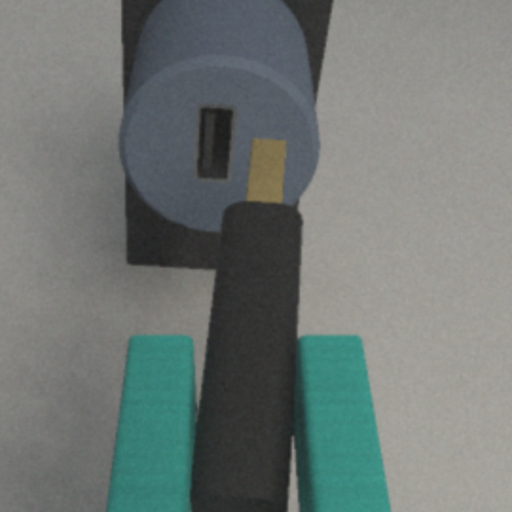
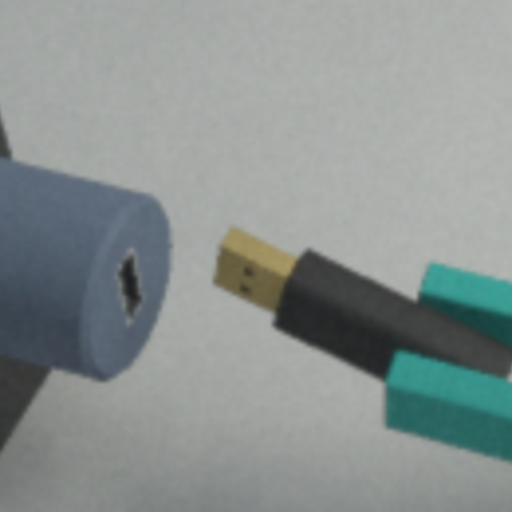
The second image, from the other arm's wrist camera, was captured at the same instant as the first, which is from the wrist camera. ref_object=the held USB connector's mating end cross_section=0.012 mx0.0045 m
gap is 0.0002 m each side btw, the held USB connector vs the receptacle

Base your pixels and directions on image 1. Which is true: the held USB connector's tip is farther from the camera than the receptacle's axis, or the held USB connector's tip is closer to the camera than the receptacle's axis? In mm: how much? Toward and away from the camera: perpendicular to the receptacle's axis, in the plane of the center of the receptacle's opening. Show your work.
Image 1: tip at (267,170), receptacle at (214,144)
Image 2: tip at (221,255), receptacle at (130,286)
Let g be the gap along the axis, d the offset away from image 1's camera, and s the offset to the right in image 1
s ≈ 7.8 mm
In image 1 it looks 3.1 mm out along the axis: 0.51 g + 0.86 d - 0.05 s = 3.1
In image 2 it looks 12.6 mm out along the axis: 0.93 g + 0.32 d + 0.2 s = 12.6
Solving: g = 13.2 mm, d = -3.7 mm
Answer: closer, 3.7 mm
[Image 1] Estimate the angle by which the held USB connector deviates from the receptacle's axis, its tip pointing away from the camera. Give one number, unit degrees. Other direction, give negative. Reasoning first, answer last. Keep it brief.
If it were straight, the held USB connector would be seen about 33° from end-on
It's seen about 46° from end-on
Its rear end leans 46 - 33 = 13° farther from the camera, so its tip points closer to the camera
Answer: -13
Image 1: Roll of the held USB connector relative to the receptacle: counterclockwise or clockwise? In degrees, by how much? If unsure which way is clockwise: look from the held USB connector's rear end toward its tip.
counterclockwise, 4°
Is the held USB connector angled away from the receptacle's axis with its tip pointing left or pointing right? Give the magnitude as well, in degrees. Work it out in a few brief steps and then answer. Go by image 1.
Tip at (267,170)
30 mm back along its center line: (251,357)
If it were straight, that would be at (275,320)
The difference has a component of 21.9 px left
At about 8.81 px/mm, that's 21.9 / 8.81 = 2.5 mm
Its rear end leans asin(2.5 / 30) = 5° that way, so its tip points right
Answer: right, 5°
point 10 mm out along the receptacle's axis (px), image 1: (212,180)
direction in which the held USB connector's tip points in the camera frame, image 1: [0.09, -0.83, 0.54]
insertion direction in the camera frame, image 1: [0.01, -0.69, 0.72]
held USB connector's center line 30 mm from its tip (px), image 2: (388,336)
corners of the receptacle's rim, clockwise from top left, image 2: (131,249), (141,300), (128,321), (117,271)
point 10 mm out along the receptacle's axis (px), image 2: (187,301)
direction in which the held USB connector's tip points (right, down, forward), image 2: [-0.90, -0.44, 0.02]
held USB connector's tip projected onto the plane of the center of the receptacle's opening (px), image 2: (146,236)
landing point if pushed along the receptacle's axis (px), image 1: (265,122)
